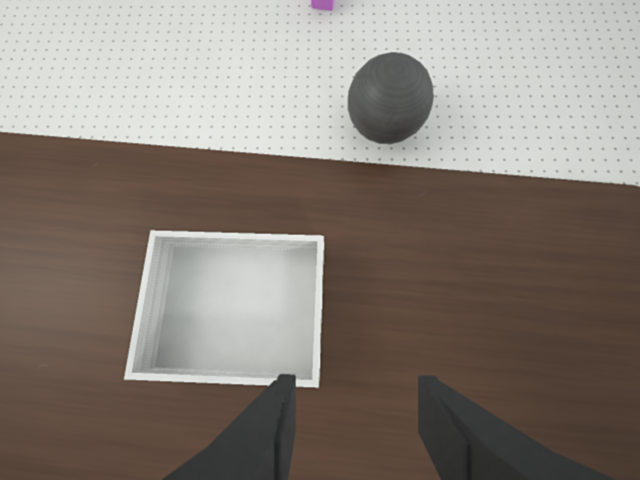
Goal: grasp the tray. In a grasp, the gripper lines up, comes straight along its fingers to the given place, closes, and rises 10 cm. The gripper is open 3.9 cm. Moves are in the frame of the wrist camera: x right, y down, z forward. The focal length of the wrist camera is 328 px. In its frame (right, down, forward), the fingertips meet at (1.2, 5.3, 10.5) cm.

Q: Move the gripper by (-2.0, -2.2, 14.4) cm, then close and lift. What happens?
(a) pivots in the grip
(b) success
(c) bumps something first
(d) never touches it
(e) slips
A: b

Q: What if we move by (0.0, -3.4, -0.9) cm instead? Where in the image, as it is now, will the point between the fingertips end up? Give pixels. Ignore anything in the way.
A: (360, 303)
